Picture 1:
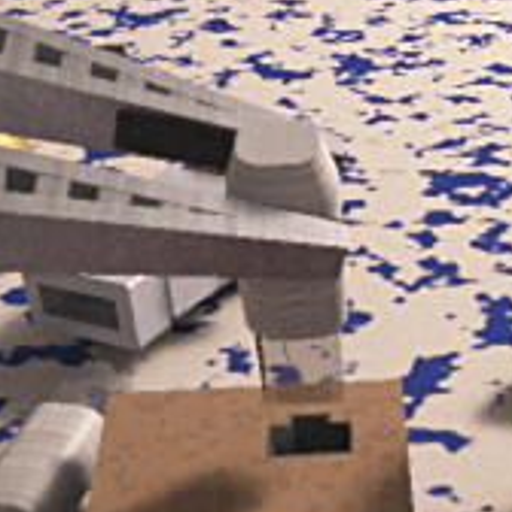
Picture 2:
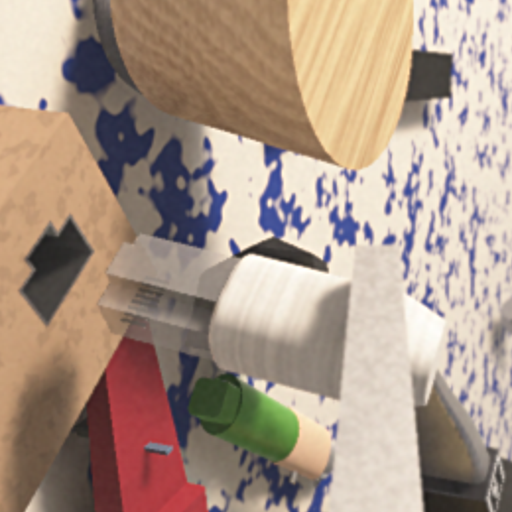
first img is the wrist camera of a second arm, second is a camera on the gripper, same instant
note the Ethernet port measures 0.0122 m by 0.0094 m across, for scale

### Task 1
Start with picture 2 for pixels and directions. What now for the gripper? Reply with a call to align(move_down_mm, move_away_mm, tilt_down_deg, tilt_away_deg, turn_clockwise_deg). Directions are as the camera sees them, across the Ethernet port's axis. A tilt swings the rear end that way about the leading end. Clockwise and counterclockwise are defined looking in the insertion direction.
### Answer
align(-0.1, -0.2, -4, -7, 0)
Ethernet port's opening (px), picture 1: [310, 438]
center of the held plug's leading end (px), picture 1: [305, 388]
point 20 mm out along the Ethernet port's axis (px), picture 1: [299, 330]
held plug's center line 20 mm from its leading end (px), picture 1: [293, 283]
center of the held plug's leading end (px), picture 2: [124, 282]
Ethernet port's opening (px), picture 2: [58, 269]
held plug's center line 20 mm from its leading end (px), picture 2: [269, 320]
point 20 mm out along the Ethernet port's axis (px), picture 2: [193, 293]
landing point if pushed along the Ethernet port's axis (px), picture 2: [59, 271]
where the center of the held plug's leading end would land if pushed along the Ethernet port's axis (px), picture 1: [310, 440]
